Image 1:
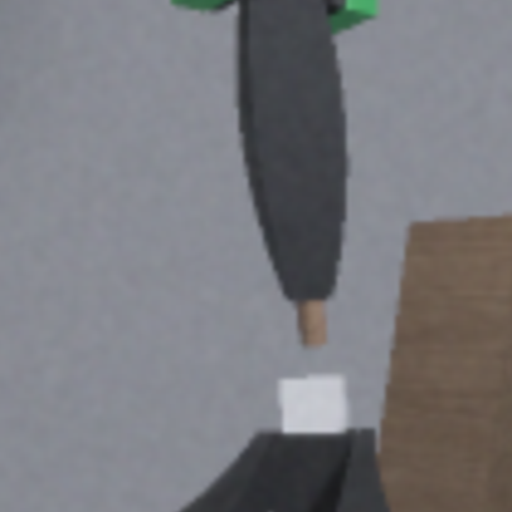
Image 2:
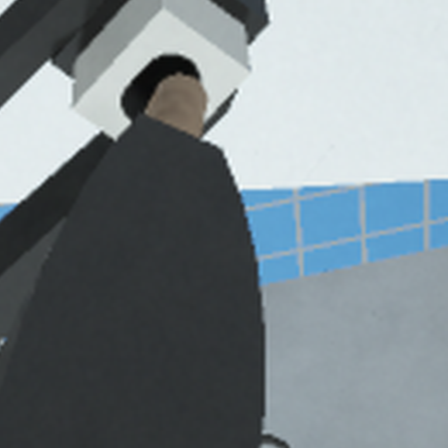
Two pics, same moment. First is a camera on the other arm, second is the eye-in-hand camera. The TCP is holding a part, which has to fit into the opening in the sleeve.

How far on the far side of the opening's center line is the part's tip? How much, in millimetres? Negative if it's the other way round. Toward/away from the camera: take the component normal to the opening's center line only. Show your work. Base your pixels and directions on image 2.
Image 2: leading end at (176, 106), opening at (160, 91)
Image 1: leading end at (313, 344), opening at (314, 378)
Let g be the gap along the axis, d the offset away from image 2's camera, and s the offset to the right in image 2
s ≈ 1.1 mm
In image 2 it looks 1.2 mm out along the axis: 0.49 g + 0.87 d - 0.01 s = 1.2
In image 1 it looks 5.1 mm out along the axis: 1.0 g + 0.01 d - 0.01 s = 5.1
Solving: g = 5.1 mm, d = -1.5 mm
=> -1.5
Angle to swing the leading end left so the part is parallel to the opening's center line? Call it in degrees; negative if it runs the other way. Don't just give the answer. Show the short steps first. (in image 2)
Leading end at (176, 106)
30 mm back along its center line: (100, 418)
If it were straight, that would be at (189, 383)
The difference has a component of 91.9 px left
At about 18.08 px/mm, that's 91.9 / 18.08 = 5.1 mm
Its rear end leans asin(5.1 / 30) = 10° that way, so its leading end points right
=> 10
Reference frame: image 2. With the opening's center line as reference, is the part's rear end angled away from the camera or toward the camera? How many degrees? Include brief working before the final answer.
Leading end at (176, 106)
30 mm back along its center line: (100, 418)
If it were straight, that would be at (189, 383)
The difference has a component of 39.0 px away from the camera
At about 13.74 px/mm, that's 39.0 / 13.74 = 2.8 mm
Its rear end leans asin(2.8 / 30) = 5° that way, so its leading end points toward the camera
=> Away, 5°
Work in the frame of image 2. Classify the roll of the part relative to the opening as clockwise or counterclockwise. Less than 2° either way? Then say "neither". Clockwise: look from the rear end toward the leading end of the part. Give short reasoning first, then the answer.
Across its leading end, its midline runs from (152, 96) to (199, 116)
Matched to the opening, that would run from (156, 91) to (195, 121)
So it's rolled about 16° counterclockwise
=> Counterclockwise
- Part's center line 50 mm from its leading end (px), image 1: (279, 15)
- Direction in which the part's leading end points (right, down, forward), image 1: [0.10, 0.99, -0.04]
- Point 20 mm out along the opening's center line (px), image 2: (165, 242)
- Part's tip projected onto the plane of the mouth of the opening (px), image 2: (174, 73)
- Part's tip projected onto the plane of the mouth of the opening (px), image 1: (314, 378)
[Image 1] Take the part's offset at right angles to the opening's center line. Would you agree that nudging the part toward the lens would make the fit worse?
No
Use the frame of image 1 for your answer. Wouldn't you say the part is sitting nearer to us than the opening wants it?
No
